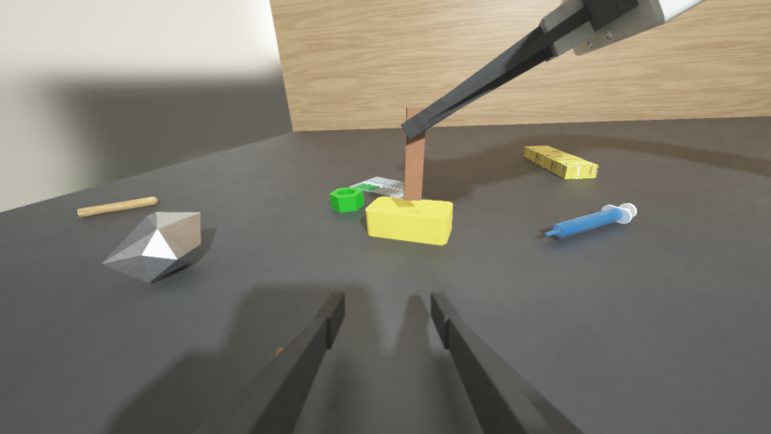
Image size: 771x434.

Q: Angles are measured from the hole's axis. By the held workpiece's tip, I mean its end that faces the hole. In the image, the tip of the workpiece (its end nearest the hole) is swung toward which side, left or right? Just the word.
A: left

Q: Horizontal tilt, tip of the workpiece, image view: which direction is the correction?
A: Right

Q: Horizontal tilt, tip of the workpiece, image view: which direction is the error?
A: Left

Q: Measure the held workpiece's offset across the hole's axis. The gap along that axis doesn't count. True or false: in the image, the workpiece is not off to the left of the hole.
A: True

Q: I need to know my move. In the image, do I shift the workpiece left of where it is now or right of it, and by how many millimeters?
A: Left of it, 1 mm

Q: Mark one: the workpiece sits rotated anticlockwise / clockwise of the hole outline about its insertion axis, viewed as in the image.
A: anticlockwise

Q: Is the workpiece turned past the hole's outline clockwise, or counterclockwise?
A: counterclockwise

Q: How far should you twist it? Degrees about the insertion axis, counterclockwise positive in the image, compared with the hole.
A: -21

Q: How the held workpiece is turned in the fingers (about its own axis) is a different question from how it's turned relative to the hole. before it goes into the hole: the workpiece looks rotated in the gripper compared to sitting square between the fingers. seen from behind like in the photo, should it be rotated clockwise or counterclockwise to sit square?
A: clockwise

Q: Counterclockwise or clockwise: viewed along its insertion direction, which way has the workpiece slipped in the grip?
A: It has slipped counterclockwise in the grip.

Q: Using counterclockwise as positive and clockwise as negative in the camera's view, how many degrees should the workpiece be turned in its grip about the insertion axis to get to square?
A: -21°
